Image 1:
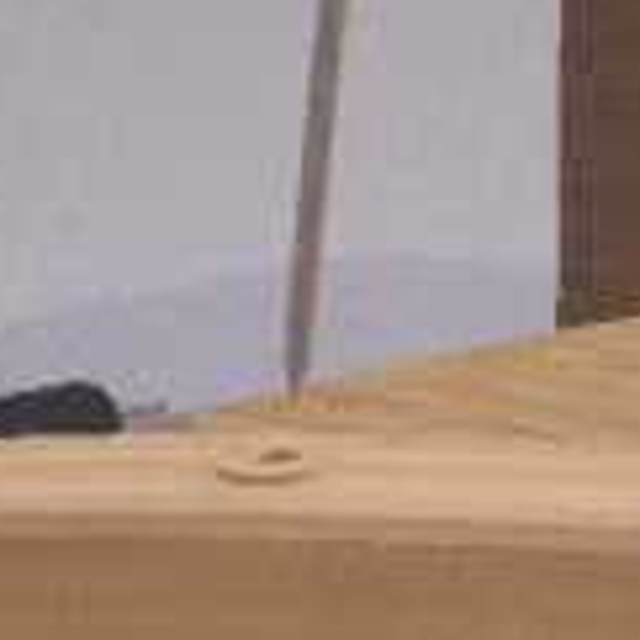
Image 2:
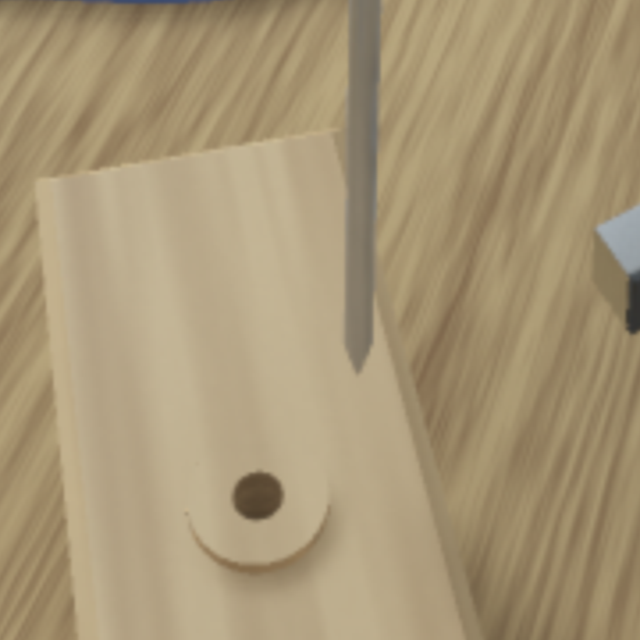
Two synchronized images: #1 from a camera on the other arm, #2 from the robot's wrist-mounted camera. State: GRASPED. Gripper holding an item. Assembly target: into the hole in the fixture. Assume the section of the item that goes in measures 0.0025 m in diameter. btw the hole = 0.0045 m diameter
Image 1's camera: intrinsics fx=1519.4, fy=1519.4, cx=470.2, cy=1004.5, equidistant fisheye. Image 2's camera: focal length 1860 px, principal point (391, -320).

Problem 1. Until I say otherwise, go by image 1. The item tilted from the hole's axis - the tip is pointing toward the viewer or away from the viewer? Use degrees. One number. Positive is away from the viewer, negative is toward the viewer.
5
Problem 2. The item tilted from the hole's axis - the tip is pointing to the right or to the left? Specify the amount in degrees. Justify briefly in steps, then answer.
Tip at (293, 403)
30 mm back along its center line: (325, 70)
If it were straight, that would be at (281, 68)
The difference has a component of 44.2 px to the right
At about 12.21 px/mm, that's 44.2 / 12.21 = 3.6 mm
Its top leans asin(3.6 / 30) = 7° that way, so its tip points to the left
Answer: left, 7 degrees
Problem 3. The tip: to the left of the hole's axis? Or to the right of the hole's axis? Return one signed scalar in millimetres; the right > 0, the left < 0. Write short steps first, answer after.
Tip at (293, 403), hole at (277, 456)
Gap along the axis ≈ 7.6 mm
Pushed straight in, it lands at (297, 484)
Its miss has a component of 18.5 px to the right
Scale that way ≈ 10.76 px/mm
Offset = 18.5 / 10.76 = 1.7 mm
Answer: 1.7
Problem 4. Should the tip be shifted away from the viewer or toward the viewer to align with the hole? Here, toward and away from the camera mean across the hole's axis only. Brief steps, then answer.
Image 1: tip at (293, 403), hole at (277, 456)
Image 2: tip at (357, 373), hole at (257, 495)
Let g be the gap along the axis, d the offset away from image 1's camera, and s the offset to the right in image 1
s ≈ 1.7 mm
In image 1 it looks 4.6 mm out along the axis: 0.97 g + 0.25 d = 4.6
In image 2 it looks 9.2 mm across the axis (right is positive): -0.92 d - 0.39 s = 9.2
Solving: g = 7.5 mm, d = -10.7 mm
Answer: away
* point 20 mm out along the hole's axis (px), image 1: (268, 253)
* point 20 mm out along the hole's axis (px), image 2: (249, 355)
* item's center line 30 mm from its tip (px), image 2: (363, 101)
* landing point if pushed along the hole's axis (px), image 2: (357, 424)
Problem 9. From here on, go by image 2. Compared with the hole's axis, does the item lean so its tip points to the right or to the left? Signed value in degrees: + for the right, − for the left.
-1
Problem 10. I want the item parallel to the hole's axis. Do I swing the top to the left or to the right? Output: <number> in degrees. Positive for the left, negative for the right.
1
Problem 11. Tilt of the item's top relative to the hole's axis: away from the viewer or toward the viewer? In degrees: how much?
away, 8 degrees
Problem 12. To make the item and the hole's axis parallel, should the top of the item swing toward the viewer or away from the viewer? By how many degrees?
toward, 8 degrees
